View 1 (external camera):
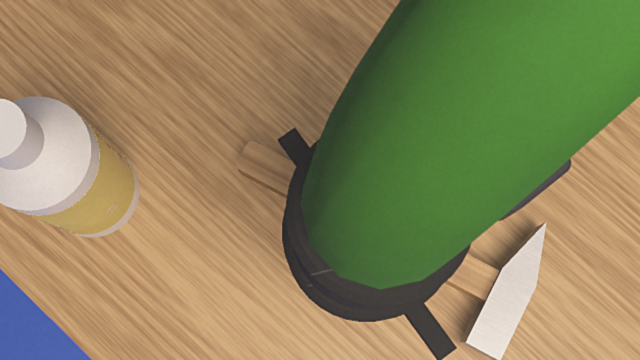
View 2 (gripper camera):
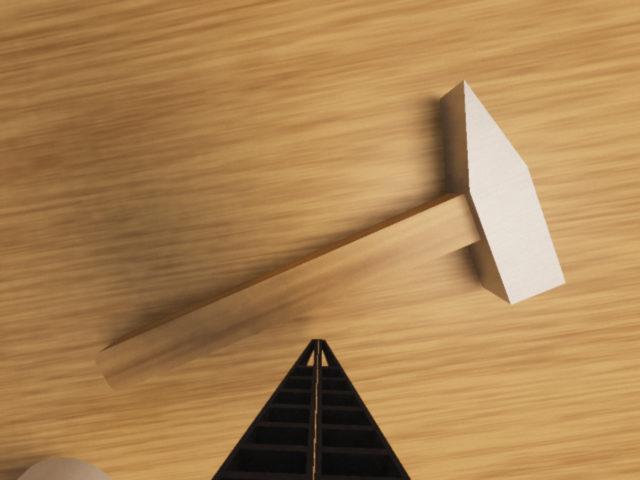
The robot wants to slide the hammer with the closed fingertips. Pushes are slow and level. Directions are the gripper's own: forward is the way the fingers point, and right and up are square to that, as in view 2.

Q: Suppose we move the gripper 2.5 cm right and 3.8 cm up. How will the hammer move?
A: It slides, and turns clockwise by about 10° (seen from above).
